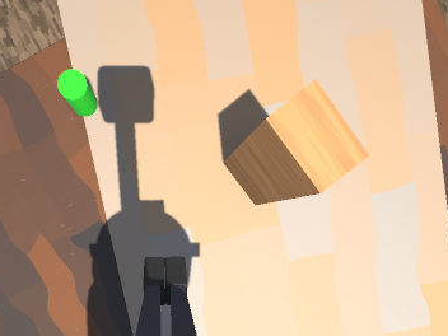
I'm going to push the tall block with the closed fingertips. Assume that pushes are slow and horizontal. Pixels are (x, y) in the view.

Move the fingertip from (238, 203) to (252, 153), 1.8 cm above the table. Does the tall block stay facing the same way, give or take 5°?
No
